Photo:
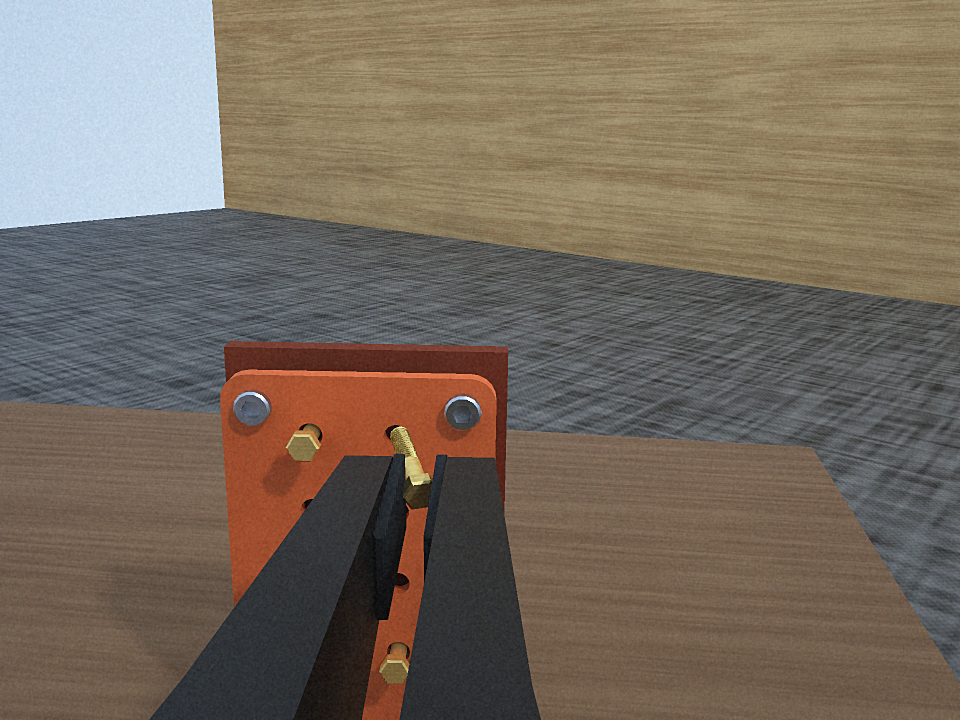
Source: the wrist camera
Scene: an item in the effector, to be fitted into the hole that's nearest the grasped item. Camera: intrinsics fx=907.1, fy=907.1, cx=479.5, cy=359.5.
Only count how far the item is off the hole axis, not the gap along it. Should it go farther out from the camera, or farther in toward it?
Farther out from the camera, 5 mm.

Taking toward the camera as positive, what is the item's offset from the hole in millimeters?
5 mm

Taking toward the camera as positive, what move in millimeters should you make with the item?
-5 mm

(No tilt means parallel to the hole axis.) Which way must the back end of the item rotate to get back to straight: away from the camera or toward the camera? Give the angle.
Toward the camera, 7°

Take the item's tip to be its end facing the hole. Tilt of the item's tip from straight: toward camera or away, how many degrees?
Toward, 7°

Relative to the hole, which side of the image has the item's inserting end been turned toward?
Left

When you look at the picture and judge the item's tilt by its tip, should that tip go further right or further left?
The tip should go further right.
